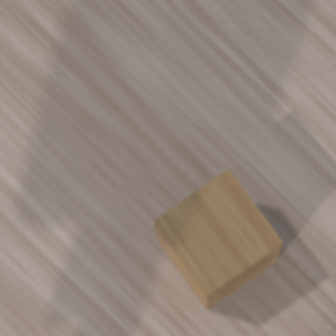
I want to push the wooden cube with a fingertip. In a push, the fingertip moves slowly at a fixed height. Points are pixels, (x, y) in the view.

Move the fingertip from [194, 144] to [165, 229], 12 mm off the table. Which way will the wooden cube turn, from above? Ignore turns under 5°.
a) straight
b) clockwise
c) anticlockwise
c
